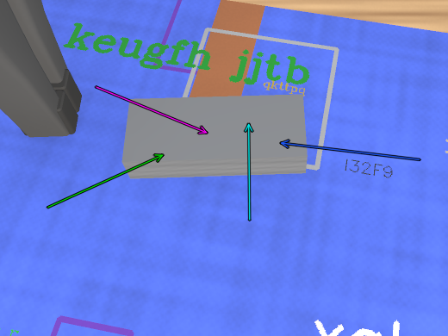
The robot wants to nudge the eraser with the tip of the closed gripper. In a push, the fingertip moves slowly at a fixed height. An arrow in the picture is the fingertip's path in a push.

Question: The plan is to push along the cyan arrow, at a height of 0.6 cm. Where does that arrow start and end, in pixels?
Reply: From (249, 219) to (248, 124)

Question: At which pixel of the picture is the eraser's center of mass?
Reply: (217, 136)

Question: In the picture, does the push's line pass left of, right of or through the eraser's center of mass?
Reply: Right of it

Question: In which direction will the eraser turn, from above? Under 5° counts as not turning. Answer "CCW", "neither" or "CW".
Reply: CCW
